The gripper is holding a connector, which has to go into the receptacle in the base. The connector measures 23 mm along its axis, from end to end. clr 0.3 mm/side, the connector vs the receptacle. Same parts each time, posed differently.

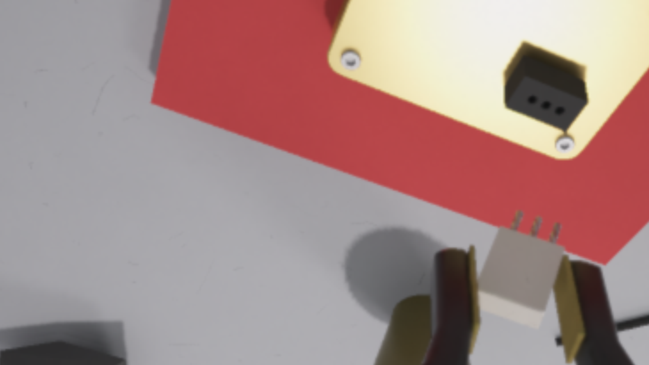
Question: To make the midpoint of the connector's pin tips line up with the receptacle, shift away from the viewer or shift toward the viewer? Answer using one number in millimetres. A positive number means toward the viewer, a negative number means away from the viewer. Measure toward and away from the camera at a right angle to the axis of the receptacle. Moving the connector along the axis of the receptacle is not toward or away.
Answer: -9
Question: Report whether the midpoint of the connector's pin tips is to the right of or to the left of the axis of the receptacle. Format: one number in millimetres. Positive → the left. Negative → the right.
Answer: 3
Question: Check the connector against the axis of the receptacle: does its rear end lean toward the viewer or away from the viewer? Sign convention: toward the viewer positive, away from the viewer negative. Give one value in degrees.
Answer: 8
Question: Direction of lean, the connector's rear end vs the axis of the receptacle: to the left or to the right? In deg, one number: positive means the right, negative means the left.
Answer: -15
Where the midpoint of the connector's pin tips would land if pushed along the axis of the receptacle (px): [526, 72]

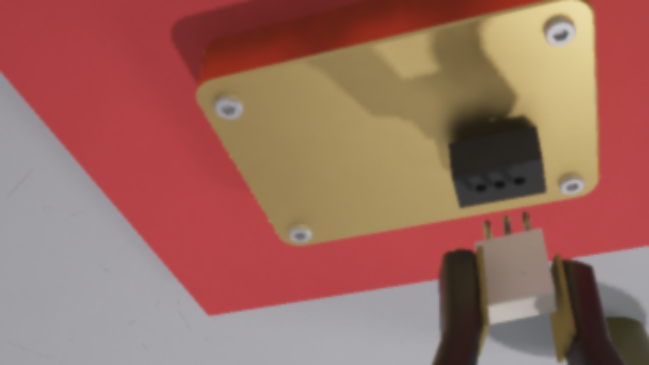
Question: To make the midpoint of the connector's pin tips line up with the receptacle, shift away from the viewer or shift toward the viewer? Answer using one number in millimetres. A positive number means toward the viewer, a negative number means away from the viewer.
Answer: 2
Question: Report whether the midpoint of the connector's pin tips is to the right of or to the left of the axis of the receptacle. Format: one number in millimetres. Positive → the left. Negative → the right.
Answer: 0
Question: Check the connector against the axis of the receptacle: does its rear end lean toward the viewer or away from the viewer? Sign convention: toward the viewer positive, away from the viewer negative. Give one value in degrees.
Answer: 14
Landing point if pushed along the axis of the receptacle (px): [502, 192]
